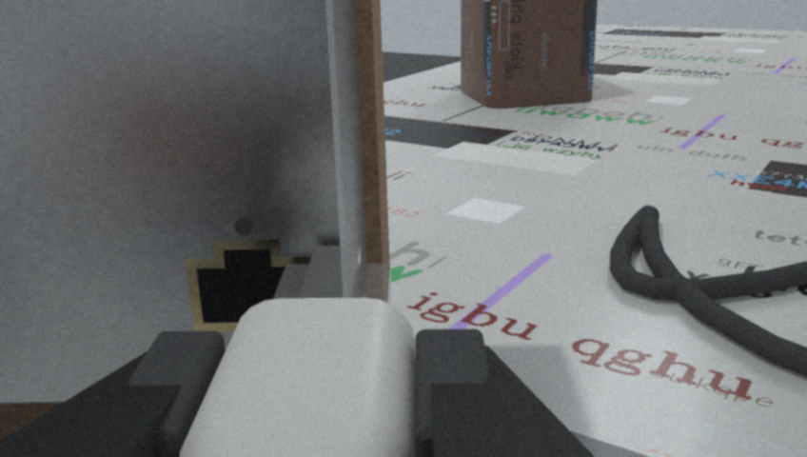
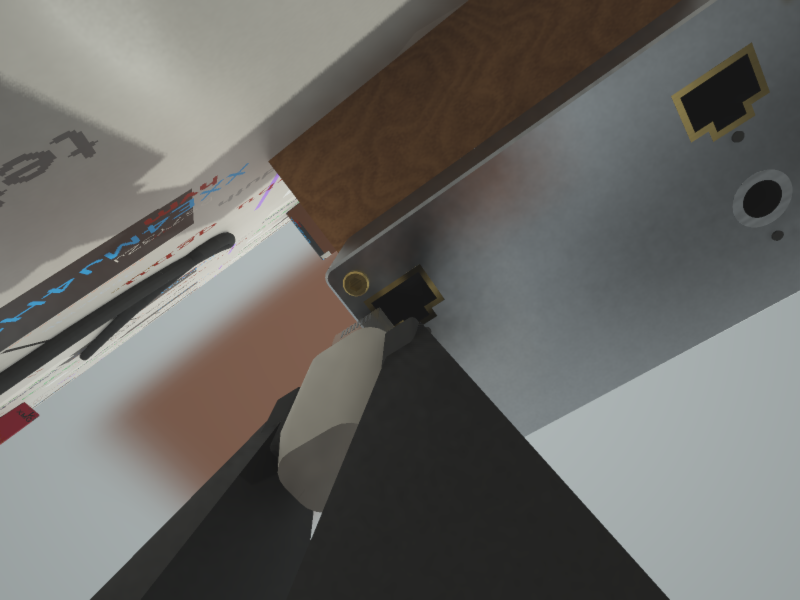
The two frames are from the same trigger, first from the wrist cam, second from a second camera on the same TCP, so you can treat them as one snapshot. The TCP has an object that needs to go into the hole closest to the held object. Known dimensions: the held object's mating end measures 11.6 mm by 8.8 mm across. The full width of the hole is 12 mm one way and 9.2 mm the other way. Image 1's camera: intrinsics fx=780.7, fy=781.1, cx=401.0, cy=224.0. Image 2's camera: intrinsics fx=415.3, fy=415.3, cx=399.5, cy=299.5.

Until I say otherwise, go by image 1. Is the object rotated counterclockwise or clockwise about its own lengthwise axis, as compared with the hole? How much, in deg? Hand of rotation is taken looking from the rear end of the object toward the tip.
clockwise, 1°

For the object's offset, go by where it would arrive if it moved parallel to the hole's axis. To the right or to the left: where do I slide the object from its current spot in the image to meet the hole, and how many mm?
To the left, 9.4 mm

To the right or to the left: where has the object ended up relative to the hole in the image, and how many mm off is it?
To the right, 9.4 mm

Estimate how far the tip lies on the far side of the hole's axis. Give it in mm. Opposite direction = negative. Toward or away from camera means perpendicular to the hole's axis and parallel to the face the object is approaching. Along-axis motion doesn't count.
-4.7

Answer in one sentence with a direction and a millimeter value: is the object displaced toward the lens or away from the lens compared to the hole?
It is displaced 4.7 mm toward the lens.

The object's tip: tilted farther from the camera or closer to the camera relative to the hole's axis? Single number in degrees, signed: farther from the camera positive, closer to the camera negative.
0
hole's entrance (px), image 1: (251, 294)
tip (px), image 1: (339, 289)
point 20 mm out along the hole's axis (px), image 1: (209, 388)
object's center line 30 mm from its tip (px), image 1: (306, 453)
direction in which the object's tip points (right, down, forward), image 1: [0.01, -0.34, 0.94]
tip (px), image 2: (366, 332)
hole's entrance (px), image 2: (404, 300)
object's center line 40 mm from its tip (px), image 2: (337, 469)
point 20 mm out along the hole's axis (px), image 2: (403, 342)
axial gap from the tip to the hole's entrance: 1.4 mm
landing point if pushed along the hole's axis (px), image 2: (367, 330)
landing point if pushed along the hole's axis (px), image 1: (340, 284)
